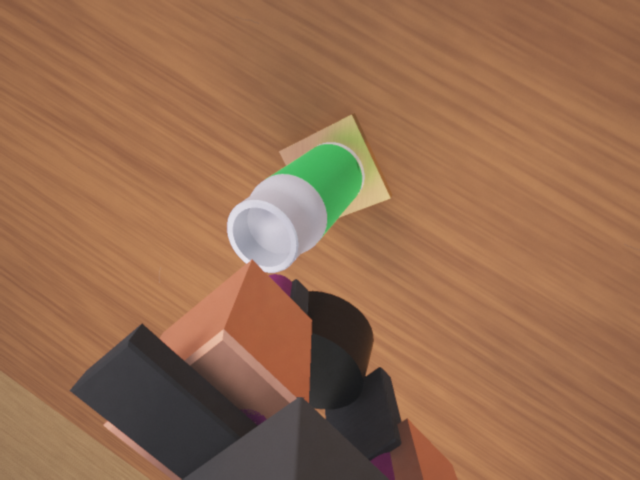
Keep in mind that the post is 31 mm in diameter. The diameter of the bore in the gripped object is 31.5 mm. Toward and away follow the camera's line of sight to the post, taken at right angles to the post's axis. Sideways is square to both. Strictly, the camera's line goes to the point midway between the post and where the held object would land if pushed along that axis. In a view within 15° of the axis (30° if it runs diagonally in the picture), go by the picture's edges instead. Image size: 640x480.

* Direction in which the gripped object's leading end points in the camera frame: [0.28, -0.53, 0.80]
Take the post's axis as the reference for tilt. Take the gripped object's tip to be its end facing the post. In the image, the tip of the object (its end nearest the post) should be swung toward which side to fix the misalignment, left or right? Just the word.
right
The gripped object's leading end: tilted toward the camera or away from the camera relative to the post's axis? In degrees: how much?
Toward, 2°
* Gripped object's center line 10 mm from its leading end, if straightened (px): (312, 349)
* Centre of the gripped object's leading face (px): (323, 330)
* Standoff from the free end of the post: 22.0 mm
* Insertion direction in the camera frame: [0.36, -0.43, 0.83]
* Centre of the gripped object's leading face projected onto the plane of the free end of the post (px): (343, 295)
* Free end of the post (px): (261, 238)
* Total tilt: 8°
